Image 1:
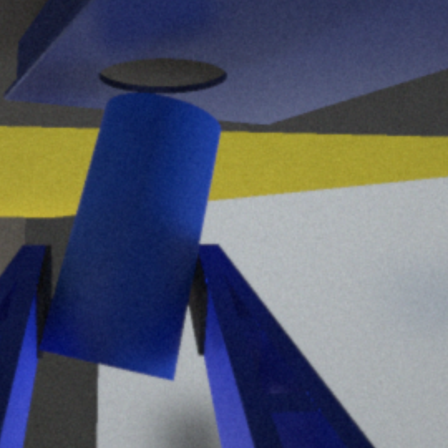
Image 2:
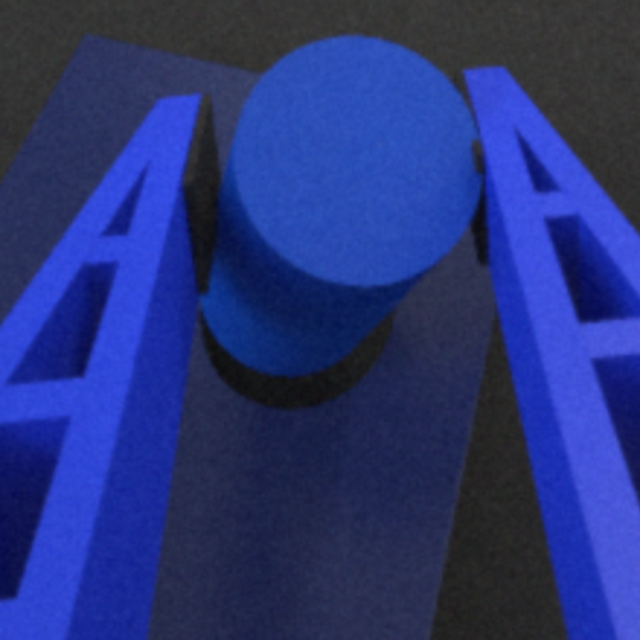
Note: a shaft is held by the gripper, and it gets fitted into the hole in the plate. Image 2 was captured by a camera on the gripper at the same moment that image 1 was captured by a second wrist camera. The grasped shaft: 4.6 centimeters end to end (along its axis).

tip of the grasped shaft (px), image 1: [162, 120]
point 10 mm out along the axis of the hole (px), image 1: [163, 126]

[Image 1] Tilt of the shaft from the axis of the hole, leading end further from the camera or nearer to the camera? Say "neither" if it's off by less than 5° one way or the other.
further

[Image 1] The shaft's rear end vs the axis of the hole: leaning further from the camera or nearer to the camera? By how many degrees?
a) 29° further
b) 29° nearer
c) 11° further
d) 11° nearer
d
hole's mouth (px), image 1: [163, 77]
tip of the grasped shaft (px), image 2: [291, 274]
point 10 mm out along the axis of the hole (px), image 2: [290, 273]
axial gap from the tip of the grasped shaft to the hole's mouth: 8.7 mm
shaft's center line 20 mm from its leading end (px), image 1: [140, 216]
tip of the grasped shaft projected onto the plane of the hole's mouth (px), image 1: [162, 78]
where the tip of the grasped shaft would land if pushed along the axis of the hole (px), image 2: [298, 300]
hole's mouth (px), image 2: [297, 303]
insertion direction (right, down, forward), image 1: [0.00, -0.98, 0.22]

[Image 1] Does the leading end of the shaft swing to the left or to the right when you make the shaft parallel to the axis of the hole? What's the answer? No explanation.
left

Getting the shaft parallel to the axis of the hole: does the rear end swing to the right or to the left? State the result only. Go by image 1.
right
